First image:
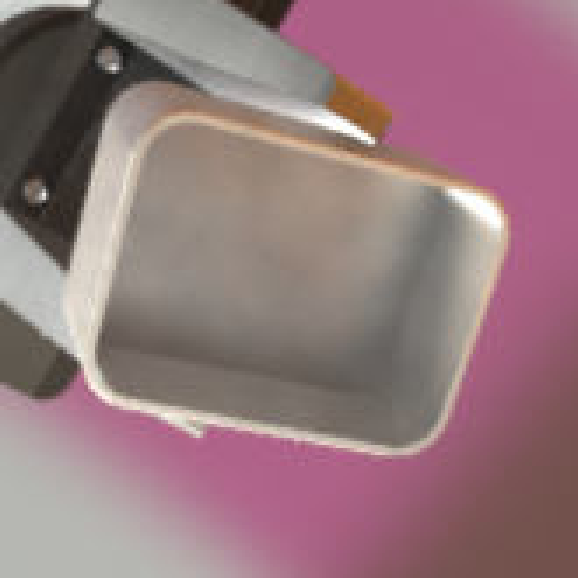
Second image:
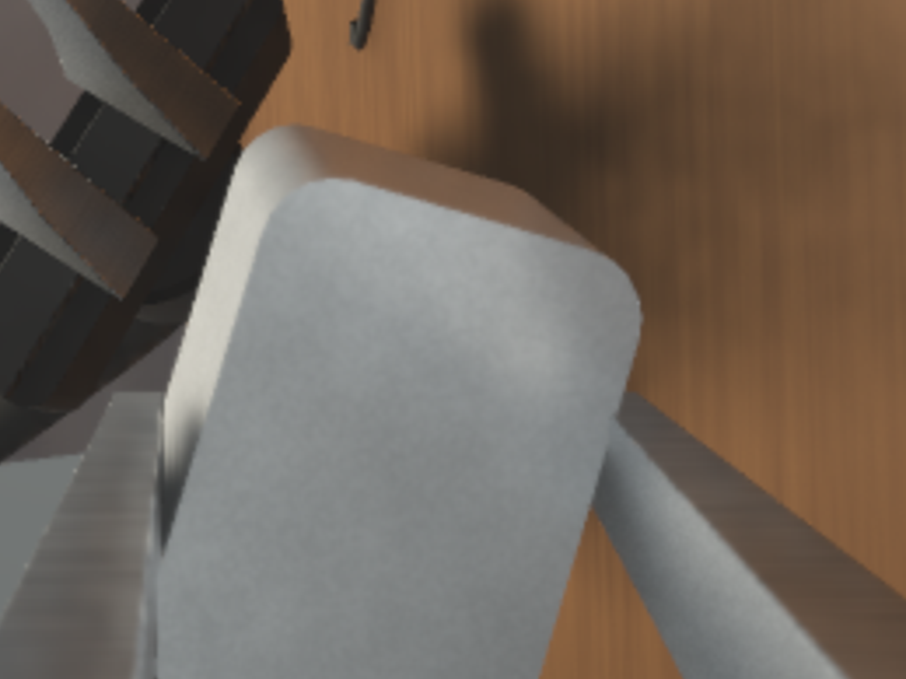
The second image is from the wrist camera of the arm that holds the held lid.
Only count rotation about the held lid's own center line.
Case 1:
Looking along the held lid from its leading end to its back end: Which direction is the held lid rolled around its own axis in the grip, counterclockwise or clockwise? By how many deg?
17 degrees counterclockwise

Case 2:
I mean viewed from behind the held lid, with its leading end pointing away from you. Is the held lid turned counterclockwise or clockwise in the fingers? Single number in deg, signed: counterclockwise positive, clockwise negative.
-17

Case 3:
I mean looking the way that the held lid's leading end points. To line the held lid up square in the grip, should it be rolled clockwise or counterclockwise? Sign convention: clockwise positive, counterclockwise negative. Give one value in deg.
-17

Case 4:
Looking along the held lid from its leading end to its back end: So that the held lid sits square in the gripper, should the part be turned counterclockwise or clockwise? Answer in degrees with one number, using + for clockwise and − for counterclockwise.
+17
